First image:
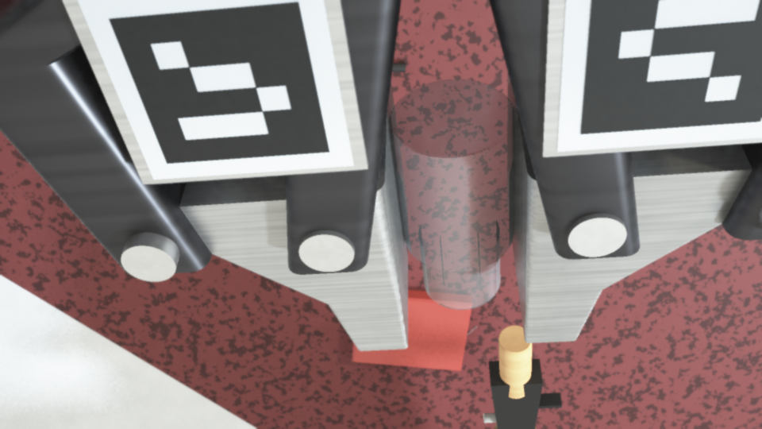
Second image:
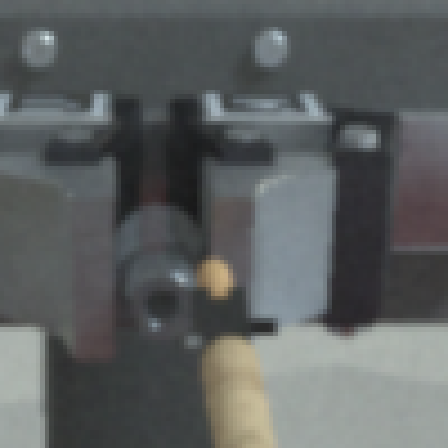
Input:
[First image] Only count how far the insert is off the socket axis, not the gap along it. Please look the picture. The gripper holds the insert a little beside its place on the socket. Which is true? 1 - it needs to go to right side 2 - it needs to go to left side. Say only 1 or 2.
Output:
2
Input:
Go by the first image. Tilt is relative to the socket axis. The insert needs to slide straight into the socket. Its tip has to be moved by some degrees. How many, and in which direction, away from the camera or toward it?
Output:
4 degrees, away from the camera.
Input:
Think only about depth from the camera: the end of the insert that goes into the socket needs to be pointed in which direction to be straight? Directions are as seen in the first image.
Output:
Away from the camera
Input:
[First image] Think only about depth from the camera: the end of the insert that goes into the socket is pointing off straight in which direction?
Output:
Toward the camera
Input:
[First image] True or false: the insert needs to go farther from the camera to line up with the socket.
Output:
True
